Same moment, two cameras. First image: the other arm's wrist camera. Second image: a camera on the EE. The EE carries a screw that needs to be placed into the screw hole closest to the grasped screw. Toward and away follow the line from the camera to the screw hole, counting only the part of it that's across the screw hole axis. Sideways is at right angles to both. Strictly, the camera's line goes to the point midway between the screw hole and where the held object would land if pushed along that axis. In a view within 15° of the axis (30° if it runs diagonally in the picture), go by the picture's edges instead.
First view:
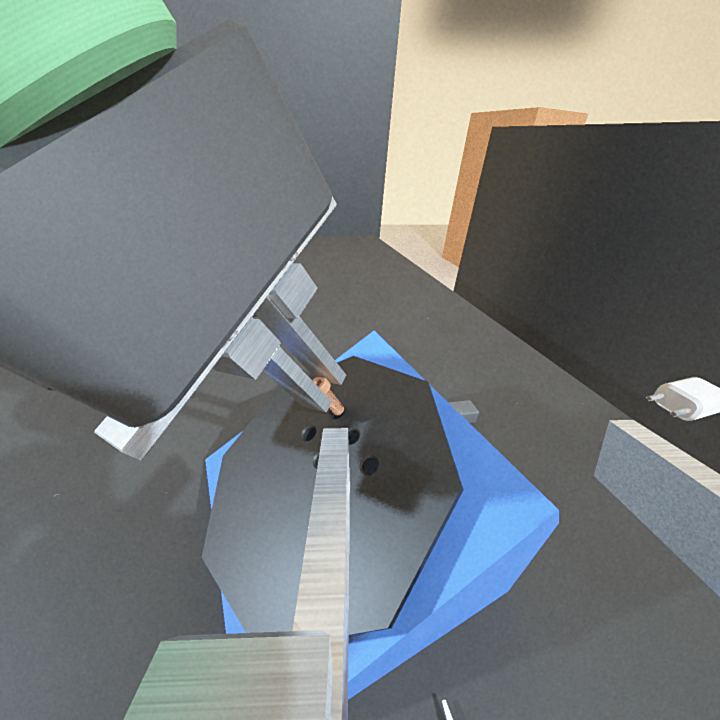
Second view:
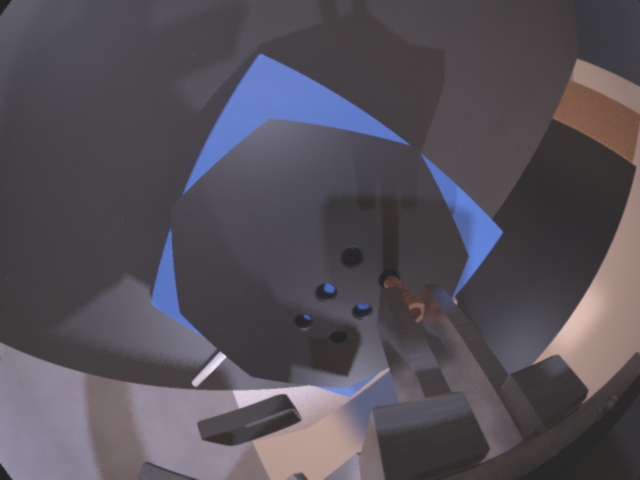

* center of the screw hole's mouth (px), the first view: (336, 411)
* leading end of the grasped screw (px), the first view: (338, 410)
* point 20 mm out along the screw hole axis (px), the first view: (316, 390)
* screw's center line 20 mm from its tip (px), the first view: (318, 385)
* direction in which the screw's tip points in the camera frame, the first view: [0.42, 0.67, 0.61]
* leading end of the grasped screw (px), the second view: (390, 282)
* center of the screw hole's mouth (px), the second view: (389, 279)
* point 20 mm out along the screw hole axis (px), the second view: (405, 309)
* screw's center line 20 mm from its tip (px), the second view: (412, 310)
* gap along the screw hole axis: 0 mm
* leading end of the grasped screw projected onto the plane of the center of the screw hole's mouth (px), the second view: (390, 281)
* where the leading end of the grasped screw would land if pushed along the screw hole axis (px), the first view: (339, 411)
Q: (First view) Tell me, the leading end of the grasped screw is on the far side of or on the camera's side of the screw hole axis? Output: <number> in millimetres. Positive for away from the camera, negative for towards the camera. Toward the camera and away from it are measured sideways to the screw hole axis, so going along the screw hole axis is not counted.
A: -1
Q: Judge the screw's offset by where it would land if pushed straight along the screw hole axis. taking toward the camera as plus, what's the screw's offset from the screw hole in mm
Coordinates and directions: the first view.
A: +1 mm
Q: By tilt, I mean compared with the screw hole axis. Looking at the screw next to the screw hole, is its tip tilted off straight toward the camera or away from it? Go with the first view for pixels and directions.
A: Its tip is tilted off toward the camera.
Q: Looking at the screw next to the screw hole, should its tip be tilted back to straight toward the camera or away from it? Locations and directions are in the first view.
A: Its tip should be tilted back away from the camera.
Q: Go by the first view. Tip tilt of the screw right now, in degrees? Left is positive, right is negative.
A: +4°
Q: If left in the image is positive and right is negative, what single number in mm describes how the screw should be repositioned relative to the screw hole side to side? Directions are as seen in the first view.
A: +1 mm
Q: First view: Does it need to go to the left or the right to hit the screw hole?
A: left
